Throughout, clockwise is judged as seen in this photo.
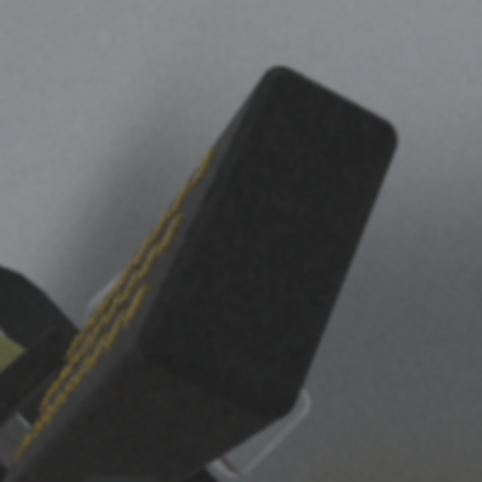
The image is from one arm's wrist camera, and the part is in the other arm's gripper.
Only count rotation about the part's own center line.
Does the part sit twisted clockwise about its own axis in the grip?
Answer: no
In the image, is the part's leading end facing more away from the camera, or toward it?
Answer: toward
